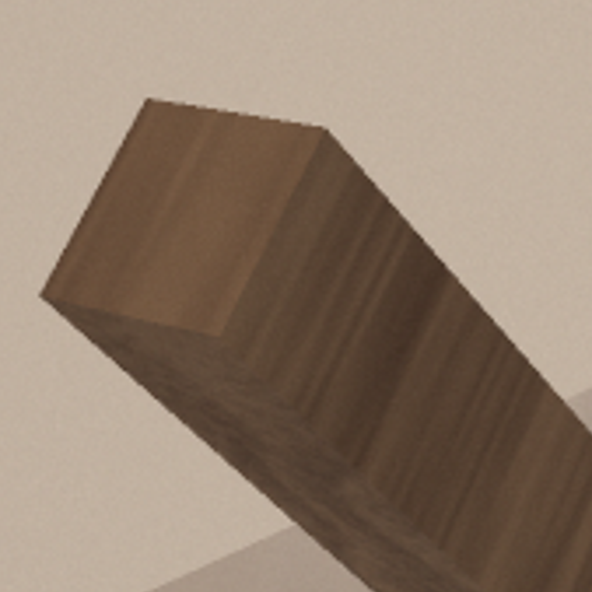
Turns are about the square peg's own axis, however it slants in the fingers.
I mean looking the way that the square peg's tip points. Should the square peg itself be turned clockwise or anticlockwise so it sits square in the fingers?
Clockwise
